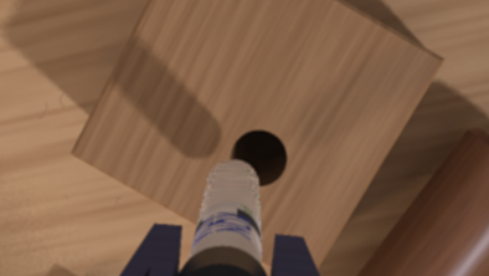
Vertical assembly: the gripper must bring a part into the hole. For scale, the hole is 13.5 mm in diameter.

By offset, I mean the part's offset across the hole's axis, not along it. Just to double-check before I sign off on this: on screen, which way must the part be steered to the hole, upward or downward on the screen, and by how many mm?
Upward, 4 mm
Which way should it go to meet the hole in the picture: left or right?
Right
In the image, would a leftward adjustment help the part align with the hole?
No
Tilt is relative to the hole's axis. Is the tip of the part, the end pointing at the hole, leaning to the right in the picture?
No
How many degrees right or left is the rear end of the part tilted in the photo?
3.1° right.
